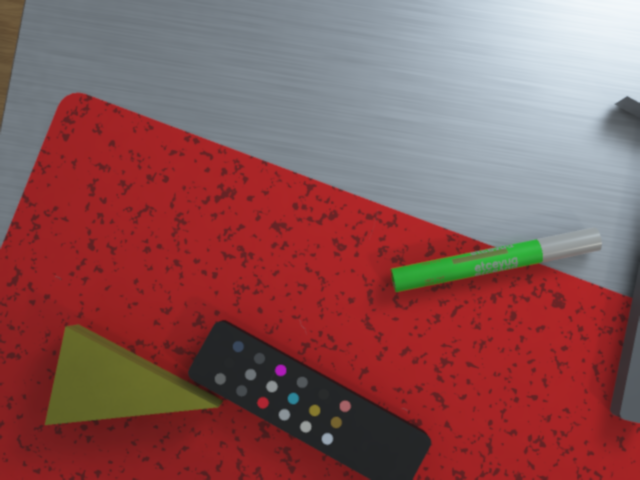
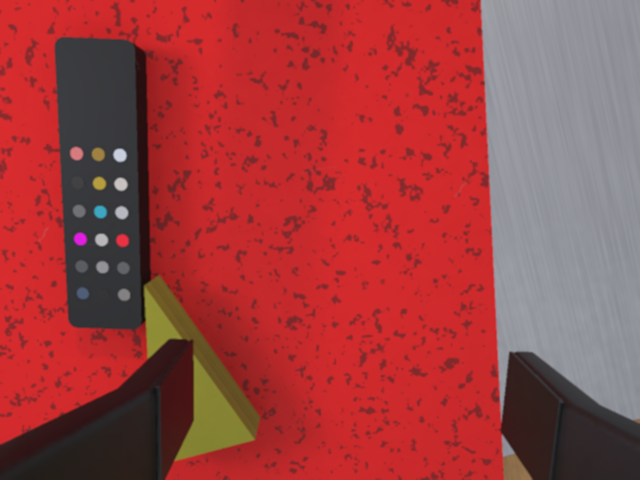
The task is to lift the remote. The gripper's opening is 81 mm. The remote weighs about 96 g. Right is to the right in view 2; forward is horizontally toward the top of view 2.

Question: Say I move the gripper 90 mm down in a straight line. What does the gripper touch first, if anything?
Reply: Nothing
